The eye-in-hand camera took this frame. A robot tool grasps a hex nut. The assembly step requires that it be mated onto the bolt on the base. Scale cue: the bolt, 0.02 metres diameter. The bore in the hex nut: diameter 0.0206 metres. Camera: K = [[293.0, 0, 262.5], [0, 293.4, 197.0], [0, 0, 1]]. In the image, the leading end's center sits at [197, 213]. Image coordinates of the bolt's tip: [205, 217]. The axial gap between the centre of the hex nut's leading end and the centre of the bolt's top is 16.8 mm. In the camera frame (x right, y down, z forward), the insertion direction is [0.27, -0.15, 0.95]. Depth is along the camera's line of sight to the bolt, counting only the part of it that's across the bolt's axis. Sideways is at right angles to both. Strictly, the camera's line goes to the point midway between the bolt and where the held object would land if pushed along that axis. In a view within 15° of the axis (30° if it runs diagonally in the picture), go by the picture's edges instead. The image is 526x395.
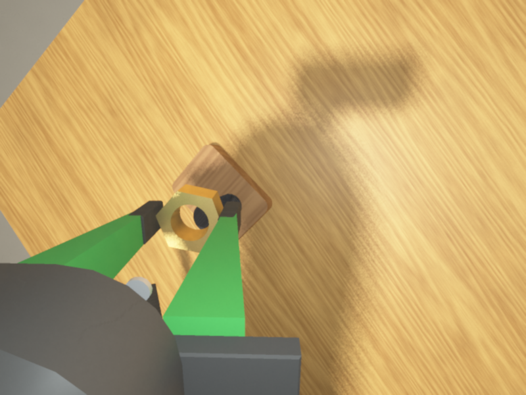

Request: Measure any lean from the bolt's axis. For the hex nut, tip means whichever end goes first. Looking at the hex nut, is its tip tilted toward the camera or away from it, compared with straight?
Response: away

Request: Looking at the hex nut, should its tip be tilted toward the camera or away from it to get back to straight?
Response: toward

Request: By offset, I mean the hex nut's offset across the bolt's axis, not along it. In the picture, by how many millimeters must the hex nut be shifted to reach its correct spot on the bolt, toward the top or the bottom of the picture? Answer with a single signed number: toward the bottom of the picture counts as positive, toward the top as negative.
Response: +5 mm

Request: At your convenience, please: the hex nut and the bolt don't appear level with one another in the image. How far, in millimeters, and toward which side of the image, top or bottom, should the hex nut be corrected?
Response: Toward the bottom, 5 mm

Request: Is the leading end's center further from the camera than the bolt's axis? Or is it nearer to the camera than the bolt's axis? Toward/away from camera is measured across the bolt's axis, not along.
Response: nearer

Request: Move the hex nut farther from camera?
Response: Yes
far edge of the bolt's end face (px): [194, 222]
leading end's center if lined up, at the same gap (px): [193, 223]
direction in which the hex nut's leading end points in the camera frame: [0.02, -0.26, 0.97]
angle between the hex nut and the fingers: 0°

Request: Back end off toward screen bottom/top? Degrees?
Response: Toward screen bottom, 12°
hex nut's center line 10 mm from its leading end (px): [193, 218]
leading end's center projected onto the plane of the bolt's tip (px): [210, 207]
